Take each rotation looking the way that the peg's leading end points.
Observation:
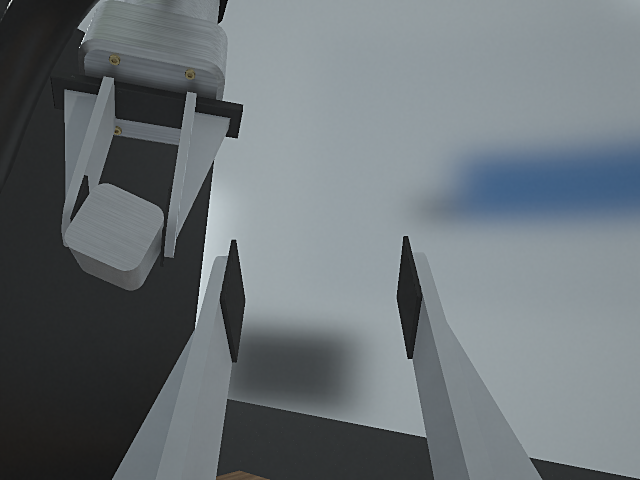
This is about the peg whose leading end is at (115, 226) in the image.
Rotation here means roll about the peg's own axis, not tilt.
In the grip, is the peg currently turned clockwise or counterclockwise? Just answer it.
counterclockwise

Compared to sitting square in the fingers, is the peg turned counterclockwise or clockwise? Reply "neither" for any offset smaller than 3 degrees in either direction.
counterclockwise
